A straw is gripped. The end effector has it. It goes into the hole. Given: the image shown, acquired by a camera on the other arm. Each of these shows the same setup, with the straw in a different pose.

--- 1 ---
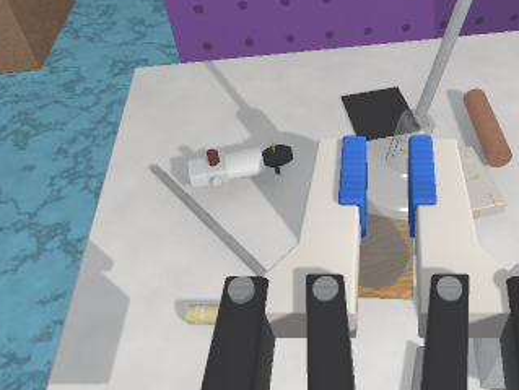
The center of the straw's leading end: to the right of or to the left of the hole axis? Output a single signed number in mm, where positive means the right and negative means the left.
0.0
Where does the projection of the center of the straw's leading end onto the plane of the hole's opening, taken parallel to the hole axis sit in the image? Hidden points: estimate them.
[418, 119]

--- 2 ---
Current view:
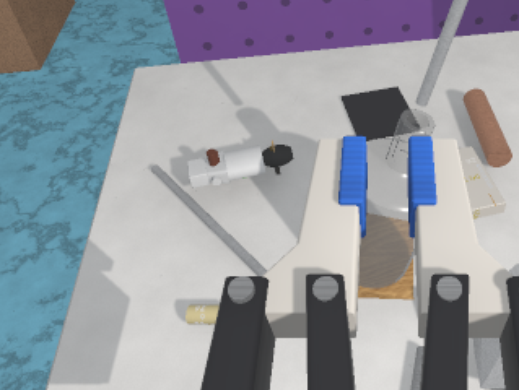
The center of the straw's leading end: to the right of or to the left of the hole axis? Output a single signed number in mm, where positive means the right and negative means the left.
-1.6
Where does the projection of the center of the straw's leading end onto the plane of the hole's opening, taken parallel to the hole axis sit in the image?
[415, 119]

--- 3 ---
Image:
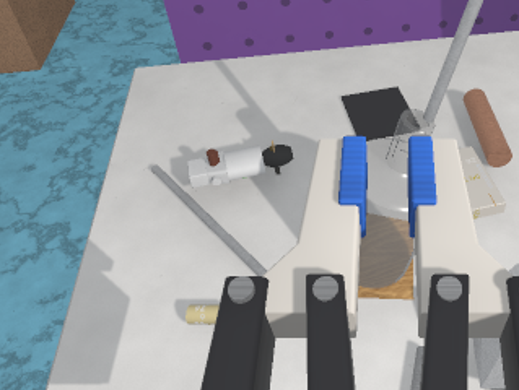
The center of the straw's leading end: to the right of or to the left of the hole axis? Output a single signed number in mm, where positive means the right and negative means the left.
+4.6
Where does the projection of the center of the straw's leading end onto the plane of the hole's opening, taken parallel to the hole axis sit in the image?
[428, 119]

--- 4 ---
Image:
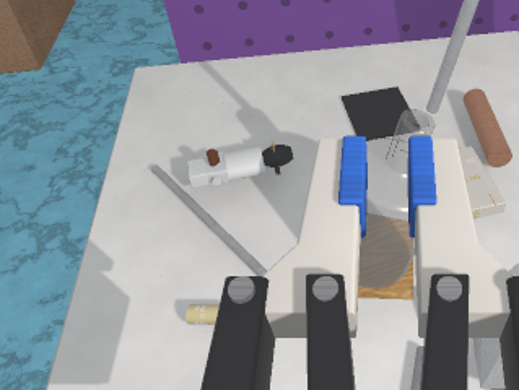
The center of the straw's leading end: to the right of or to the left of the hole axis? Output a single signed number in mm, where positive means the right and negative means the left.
+4.6
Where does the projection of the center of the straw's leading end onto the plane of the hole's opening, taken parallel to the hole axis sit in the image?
[425, 124]

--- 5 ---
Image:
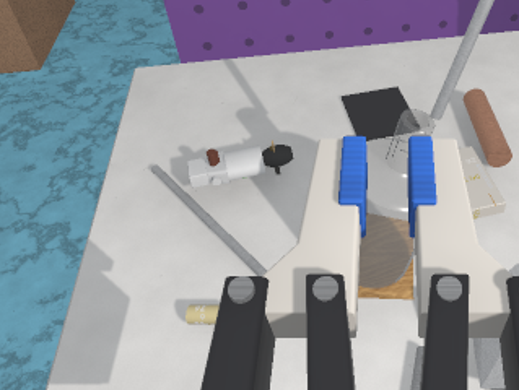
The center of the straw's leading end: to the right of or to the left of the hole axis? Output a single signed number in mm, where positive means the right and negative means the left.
+7.8
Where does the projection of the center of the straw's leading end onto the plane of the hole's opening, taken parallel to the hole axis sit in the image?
[434, 120]
